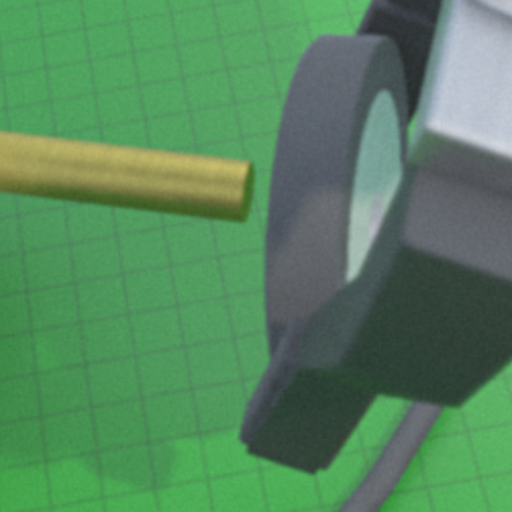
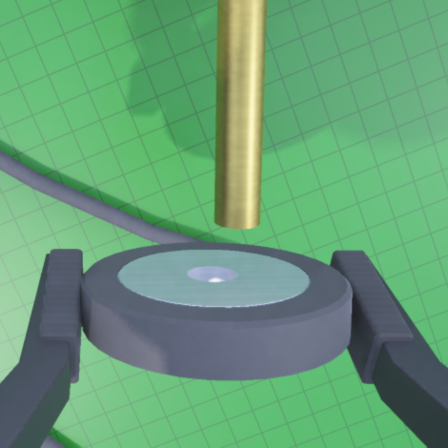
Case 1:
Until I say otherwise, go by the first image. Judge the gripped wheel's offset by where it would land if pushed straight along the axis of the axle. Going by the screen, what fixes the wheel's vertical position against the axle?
Bring it higher
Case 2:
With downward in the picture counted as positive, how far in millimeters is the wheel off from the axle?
+3.0 mm
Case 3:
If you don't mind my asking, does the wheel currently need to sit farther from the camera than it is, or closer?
farther
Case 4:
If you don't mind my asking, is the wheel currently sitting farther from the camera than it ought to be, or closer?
closer
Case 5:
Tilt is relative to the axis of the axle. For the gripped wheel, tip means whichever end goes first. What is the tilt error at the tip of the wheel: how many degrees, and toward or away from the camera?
4° away from the camera
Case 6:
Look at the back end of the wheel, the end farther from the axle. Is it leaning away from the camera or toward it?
Toward it
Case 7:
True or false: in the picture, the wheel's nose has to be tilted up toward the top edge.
True
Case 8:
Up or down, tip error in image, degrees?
Down 3°
